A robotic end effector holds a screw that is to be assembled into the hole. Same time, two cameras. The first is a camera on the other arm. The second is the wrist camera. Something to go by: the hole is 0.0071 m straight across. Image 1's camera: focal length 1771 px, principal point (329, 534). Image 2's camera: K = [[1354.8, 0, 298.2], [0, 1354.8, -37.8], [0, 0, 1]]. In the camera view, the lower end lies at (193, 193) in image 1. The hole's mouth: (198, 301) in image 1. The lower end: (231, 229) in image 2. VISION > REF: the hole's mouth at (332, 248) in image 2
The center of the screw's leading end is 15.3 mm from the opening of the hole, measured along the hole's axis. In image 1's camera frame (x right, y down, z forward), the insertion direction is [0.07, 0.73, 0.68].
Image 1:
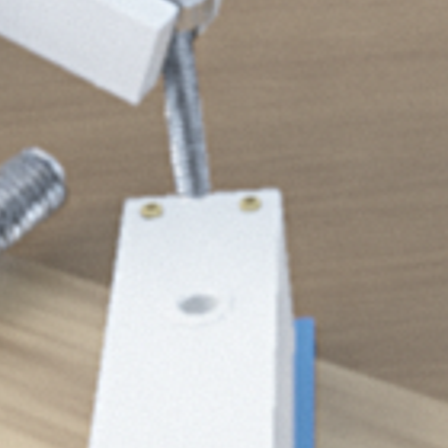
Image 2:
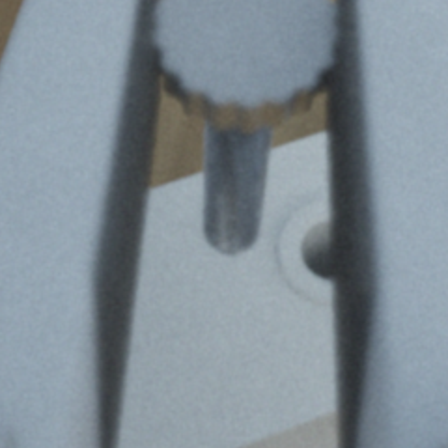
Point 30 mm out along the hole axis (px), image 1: (176, 157)
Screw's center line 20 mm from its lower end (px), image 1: (182, 95)
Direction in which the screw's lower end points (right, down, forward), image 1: [0.05, 0.72, 0.70]
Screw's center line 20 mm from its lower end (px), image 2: (238, 139)
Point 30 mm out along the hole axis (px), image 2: (356, 134)
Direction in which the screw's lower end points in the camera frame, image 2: [-0.07, 0.56, 0.83]
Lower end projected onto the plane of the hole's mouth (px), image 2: (229, 280)
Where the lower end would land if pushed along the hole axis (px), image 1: (204, 264)
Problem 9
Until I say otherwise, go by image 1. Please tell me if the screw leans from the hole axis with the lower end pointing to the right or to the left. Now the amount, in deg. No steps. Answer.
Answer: 1° left
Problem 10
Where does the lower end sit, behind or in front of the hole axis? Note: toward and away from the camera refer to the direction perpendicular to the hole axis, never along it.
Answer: Behind
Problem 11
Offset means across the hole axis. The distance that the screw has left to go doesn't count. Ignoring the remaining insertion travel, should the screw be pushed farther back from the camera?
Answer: No.
